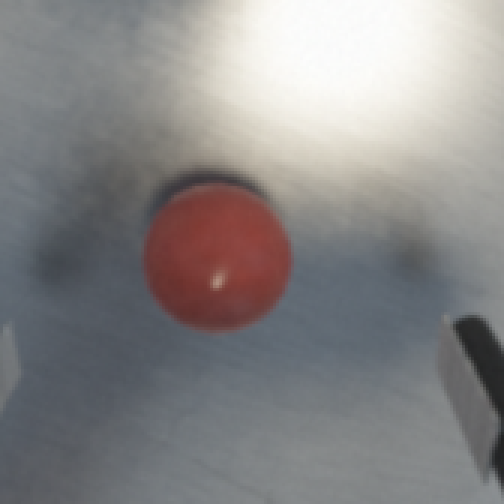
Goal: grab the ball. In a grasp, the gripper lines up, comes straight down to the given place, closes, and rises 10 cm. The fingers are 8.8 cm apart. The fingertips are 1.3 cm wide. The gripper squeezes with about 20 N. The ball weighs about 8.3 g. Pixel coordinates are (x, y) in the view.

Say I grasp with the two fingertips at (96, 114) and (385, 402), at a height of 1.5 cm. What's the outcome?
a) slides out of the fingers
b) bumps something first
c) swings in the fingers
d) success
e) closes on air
d
